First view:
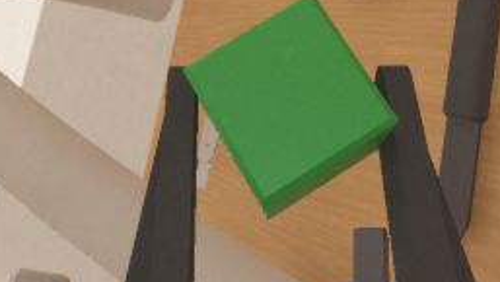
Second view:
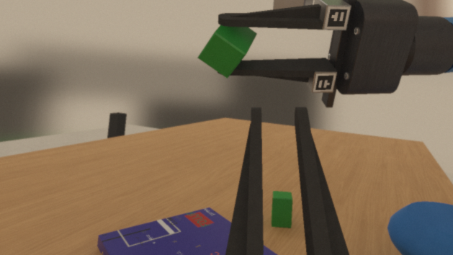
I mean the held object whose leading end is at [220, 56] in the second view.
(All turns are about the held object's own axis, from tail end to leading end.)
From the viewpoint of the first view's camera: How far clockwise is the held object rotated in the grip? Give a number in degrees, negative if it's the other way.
-30

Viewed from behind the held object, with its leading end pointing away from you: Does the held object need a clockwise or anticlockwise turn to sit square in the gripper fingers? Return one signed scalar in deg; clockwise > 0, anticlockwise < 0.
+30

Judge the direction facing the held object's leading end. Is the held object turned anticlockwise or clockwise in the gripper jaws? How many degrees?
clockwise, 30°

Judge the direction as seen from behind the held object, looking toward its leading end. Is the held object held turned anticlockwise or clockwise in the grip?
anticlockwise
